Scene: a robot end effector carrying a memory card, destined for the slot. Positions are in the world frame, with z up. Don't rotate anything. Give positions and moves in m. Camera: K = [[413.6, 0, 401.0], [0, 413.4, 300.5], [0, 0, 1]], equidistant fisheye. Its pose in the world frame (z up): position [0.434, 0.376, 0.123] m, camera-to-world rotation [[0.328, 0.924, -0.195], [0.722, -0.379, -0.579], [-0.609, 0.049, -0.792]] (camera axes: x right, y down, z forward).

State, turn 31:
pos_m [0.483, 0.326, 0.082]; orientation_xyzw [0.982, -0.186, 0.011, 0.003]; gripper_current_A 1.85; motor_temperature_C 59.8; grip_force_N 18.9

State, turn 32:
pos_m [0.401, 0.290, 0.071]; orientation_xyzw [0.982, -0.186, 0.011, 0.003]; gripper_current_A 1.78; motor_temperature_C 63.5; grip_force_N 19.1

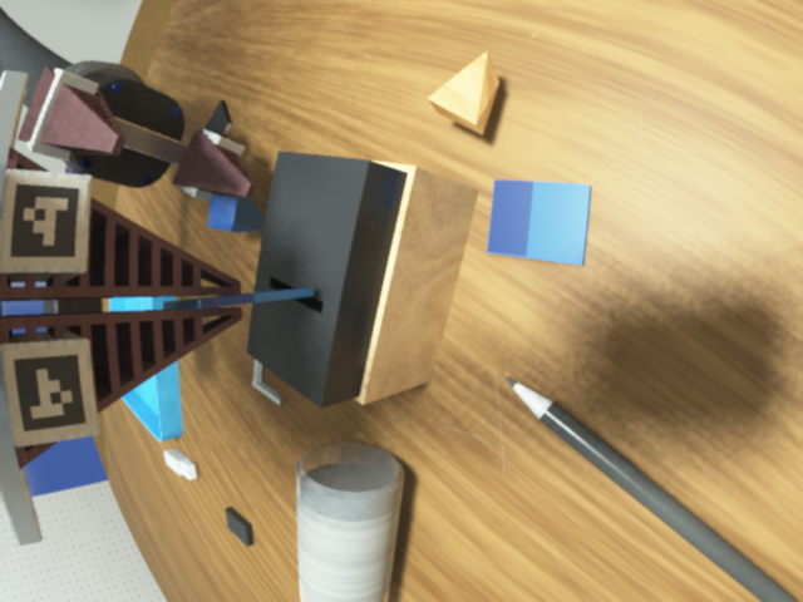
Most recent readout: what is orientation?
[0.982, -0.186, 0.011, 0.003]
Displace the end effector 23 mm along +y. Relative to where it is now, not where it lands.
[0.000, 0.023, 0.000]
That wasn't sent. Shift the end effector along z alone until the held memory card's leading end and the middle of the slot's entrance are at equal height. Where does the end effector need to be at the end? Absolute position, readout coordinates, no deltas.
[0.401, 0.290, 0.068]
